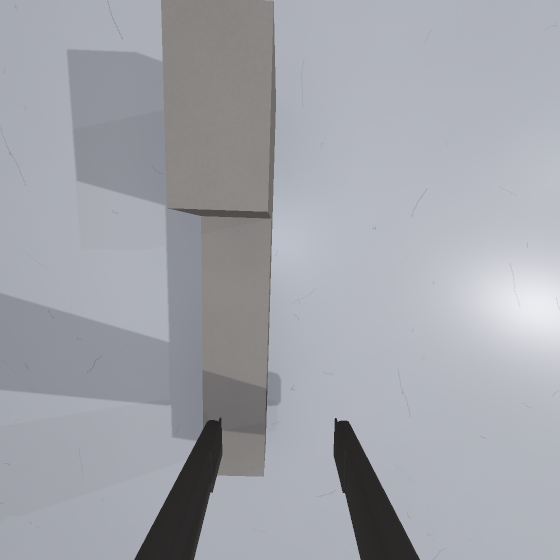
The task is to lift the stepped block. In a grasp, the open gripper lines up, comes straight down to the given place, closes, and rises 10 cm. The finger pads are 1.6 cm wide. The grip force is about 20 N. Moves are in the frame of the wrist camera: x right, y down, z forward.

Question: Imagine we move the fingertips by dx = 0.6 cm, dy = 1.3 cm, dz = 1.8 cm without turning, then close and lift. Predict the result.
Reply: A finger hits the stepped block on the way in.
